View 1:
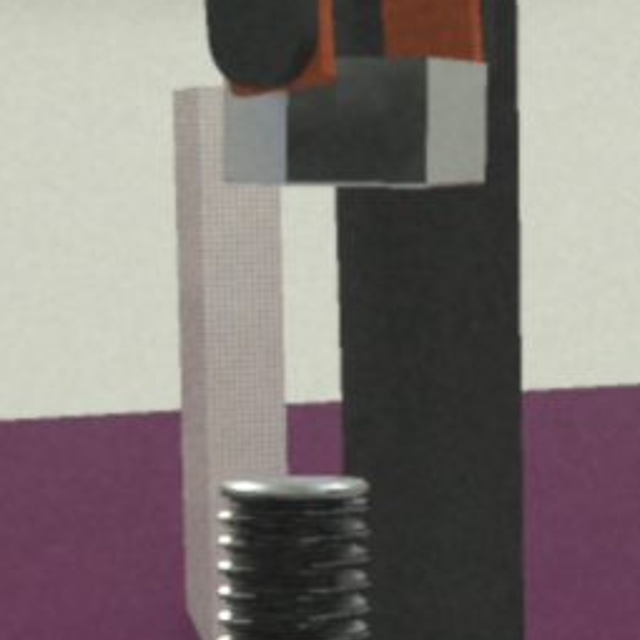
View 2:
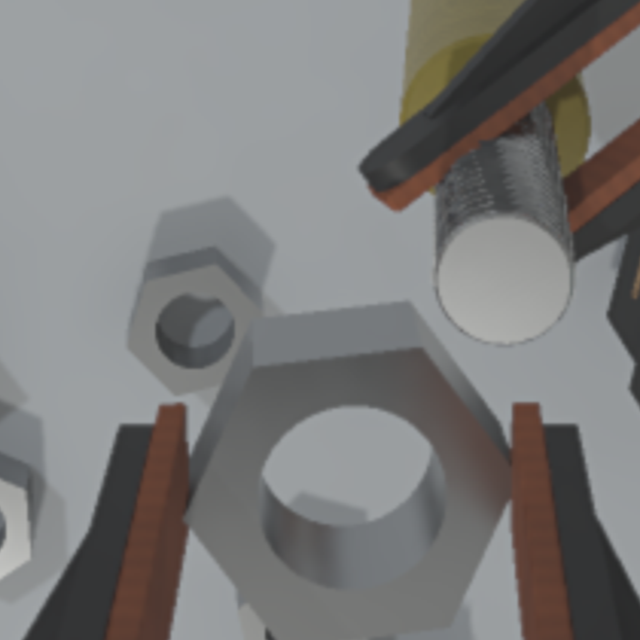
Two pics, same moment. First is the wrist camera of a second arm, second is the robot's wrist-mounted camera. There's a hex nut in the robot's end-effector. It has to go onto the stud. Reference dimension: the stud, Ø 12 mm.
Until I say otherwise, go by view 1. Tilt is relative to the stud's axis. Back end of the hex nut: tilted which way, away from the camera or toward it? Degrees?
Toward the camera, 8°

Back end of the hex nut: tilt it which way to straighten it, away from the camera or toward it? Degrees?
Away from the camera, 8°

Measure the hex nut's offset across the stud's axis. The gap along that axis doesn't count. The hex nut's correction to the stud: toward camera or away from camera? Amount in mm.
Toward camera, 11 mm.

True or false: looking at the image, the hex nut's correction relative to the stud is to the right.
False
